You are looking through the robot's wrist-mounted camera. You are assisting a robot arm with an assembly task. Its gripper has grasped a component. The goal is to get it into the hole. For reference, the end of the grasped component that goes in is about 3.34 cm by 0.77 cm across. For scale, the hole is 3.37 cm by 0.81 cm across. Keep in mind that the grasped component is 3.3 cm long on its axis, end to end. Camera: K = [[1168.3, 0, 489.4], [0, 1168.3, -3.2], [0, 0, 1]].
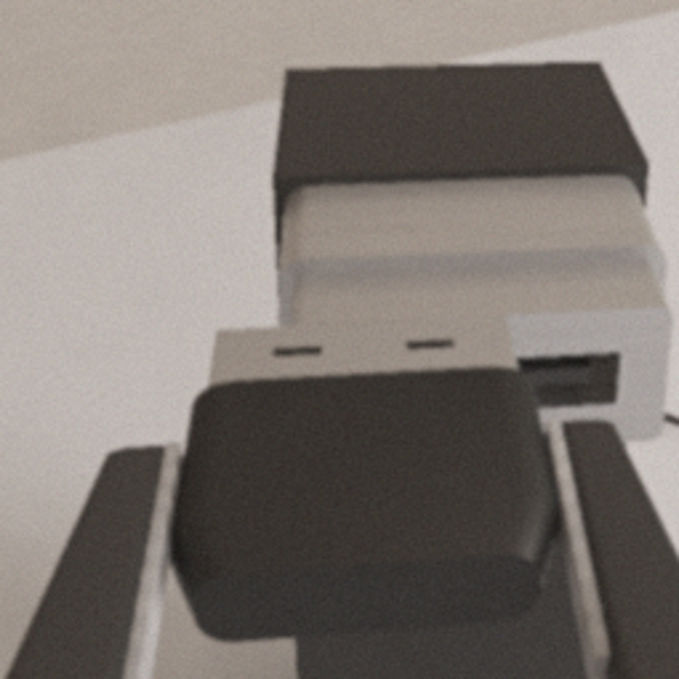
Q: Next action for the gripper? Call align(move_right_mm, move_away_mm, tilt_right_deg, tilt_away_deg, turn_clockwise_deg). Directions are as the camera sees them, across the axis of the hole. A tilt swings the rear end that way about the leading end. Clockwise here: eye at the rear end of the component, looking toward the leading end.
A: align(13.6, 9.4, 0, -4, 0)
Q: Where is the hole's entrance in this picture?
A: (483, 385)
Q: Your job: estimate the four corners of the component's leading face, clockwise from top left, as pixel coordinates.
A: (215, 328), (508, 313), (505, 364), (219, 380)
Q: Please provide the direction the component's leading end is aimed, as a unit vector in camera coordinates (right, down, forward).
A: [-0.11, -0.42, 0.90]
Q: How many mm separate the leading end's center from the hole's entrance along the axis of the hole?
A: 2 mm
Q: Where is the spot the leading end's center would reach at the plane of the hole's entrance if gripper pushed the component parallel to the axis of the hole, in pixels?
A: (364, 335)
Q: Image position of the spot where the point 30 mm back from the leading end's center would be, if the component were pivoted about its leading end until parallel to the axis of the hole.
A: (368, 554)
